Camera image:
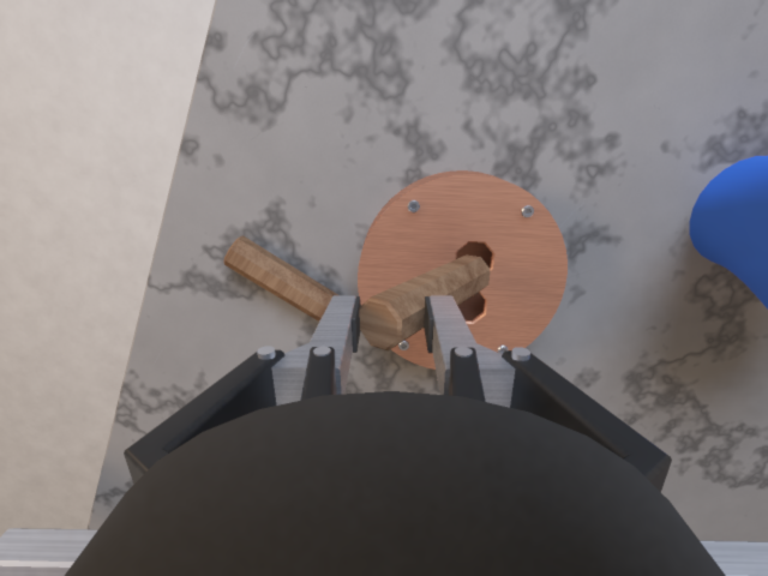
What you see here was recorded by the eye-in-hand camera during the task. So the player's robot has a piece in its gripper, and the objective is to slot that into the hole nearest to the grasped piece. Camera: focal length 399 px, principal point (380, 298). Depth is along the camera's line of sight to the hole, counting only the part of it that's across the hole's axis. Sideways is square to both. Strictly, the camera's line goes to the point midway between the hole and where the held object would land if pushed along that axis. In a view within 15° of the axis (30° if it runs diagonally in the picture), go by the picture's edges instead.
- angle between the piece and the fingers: 34°
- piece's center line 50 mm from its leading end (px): (424, 299)
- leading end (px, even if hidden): (472, 273)
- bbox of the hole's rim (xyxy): [455, 242, 493, 277]
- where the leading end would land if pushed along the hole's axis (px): (467, 264)
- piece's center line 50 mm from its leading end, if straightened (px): (495, 313)

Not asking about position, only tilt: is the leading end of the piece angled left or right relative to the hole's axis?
right

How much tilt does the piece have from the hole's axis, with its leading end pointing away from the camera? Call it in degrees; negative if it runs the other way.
23

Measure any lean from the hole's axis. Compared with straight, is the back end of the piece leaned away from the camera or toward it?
Toward the camera

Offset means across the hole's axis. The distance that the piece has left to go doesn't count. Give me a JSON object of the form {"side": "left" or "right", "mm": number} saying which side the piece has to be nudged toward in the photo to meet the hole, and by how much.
{"side": "right", "mm": 4.3}

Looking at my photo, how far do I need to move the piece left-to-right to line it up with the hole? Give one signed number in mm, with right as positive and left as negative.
+4.3 mm
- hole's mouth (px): (474, 260)
